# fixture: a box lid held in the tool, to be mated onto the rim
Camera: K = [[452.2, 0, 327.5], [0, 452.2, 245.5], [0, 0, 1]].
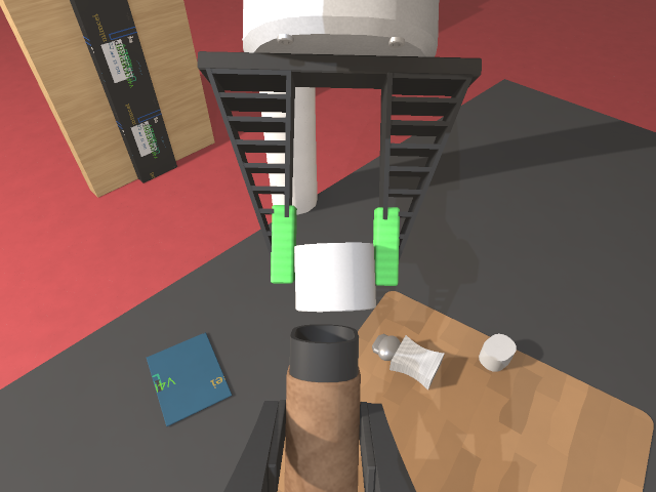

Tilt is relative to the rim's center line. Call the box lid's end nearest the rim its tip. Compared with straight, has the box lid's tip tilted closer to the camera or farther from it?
Closer to the camera.
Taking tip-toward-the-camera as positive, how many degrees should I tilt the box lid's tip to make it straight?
-5 degrees
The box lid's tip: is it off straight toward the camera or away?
Toward, by 5°.
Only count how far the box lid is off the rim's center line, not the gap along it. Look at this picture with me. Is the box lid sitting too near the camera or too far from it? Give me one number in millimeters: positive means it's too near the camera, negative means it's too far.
-5 mm
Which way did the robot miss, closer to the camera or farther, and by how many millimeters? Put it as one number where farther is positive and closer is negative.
+5 mm
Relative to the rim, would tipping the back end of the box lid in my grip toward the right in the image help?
Yes
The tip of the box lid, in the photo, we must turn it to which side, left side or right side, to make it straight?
left
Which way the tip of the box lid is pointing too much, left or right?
It points too much to the right.
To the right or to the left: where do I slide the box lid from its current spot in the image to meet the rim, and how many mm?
To the left, 4 mm
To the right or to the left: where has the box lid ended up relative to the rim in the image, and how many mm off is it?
To the right, 4 mm
